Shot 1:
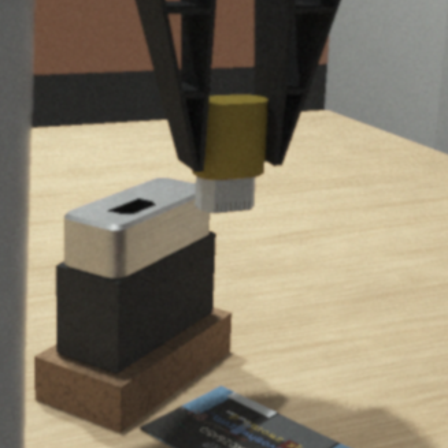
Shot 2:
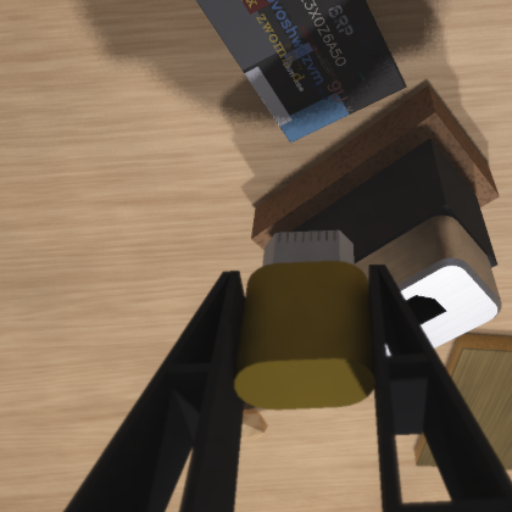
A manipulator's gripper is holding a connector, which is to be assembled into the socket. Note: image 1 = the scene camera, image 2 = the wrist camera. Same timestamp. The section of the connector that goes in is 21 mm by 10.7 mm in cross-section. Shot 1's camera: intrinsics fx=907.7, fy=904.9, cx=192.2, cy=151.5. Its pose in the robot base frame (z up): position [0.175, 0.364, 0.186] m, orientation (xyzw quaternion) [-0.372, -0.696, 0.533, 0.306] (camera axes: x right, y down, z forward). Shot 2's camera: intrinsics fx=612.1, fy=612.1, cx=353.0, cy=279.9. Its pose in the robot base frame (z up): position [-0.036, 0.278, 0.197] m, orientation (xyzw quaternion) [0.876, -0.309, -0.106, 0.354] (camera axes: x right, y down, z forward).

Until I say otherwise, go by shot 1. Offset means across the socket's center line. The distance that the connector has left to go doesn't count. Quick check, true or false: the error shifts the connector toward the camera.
True
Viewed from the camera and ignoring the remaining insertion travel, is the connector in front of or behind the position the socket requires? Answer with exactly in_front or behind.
in_front
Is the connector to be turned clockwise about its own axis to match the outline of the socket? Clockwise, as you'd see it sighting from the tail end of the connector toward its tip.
no
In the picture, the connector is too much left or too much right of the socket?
Too much right
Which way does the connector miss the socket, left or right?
right
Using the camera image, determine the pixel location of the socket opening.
(133,206)
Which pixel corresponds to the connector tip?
(226,208)
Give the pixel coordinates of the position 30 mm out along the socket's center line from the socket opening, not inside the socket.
(135,132)
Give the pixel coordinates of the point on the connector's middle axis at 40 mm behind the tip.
(231,100)
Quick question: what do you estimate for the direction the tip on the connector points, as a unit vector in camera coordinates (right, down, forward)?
[-0.03, 0.97, 0.24]
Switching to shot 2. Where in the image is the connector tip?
(309,248)
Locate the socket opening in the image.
(404,317)
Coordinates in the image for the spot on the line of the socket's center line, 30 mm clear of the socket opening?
(416,404)
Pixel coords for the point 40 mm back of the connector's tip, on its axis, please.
(305,384)
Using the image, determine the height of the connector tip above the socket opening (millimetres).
8 mm
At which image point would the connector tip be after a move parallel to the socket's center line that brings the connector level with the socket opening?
(309,227)
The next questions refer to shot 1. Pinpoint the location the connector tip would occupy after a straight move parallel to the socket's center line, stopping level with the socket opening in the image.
(226,228)
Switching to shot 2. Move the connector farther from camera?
Yes
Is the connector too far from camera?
No
